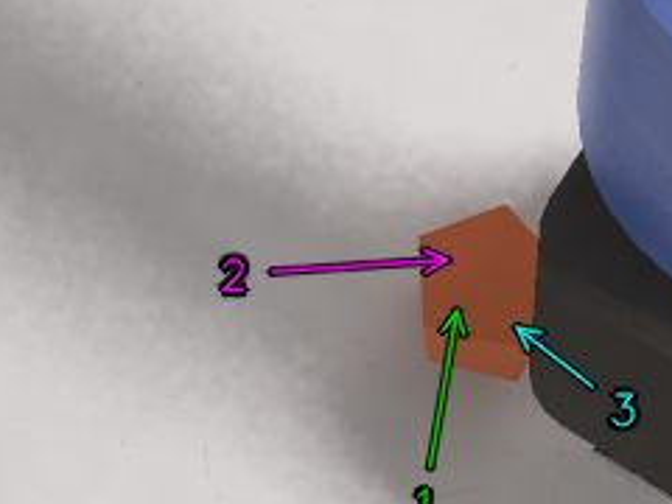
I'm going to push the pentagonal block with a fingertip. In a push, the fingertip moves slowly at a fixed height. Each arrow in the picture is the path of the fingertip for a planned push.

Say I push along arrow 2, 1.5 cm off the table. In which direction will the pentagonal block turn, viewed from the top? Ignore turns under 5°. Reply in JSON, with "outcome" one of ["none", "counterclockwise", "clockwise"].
{"outcome": "clockwise"}
